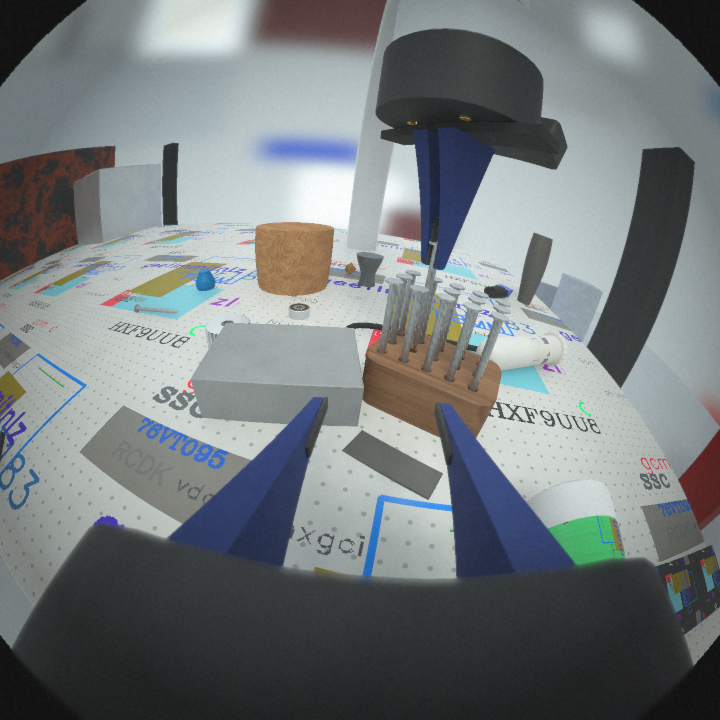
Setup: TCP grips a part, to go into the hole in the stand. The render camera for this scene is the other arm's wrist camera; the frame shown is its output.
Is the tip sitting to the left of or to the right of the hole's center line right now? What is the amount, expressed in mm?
0.8 mm right
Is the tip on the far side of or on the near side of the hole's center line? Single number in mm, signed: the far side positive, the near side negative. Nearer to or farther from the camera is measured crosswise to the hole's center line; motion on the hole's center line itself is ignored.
+0.9
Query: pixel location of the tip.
(414, 349)
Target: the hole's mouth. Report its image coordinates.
(412, 349)
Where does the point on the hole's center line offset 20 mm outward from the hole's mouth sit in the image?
(419, 320)
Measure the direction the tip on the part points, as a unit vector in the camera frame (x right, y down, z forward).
[-0.12, 0.83, 0.55]
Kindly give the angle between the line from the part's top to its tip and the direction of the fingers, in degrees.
0
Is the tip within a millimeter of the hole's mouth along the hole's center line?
yes
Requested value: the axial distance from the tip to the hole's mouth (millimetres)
0.1
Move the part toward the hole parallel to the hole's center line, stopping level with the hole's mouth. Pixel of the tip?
(414, 349)
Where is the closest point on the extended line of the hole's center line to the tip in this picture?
(412, 349)
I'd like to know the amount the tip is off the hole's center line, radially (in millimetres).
1.2
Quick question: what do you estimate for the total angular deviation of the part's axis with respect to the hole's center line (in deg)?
0
